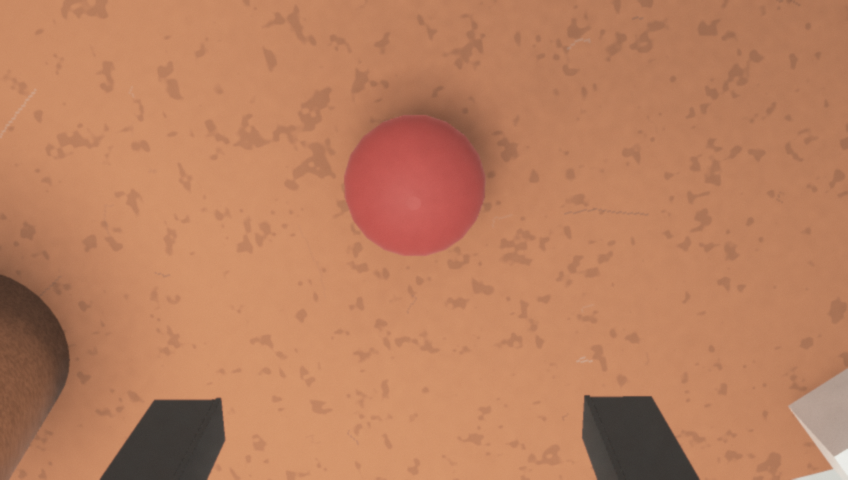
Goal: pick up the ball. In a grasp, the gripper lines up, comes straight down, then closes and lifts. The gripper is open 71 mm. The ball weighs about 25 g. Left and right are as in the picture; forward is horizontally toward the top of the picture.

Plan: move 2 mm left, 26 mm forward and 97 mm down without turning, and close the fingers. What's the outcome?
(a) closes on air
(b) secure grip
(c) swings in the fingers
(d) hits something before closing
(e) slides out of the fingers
b

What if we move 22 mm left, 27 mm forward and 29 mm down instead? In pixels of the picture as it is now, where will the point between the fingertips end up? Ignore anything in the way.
[307, 244]

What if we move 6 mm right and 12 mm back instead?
[431, 471]

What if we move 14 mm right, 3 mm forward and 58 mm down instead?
[460, 295]

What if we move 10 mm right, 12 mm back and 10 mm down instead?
[453, 442]

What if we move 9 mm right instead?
[450, 417]
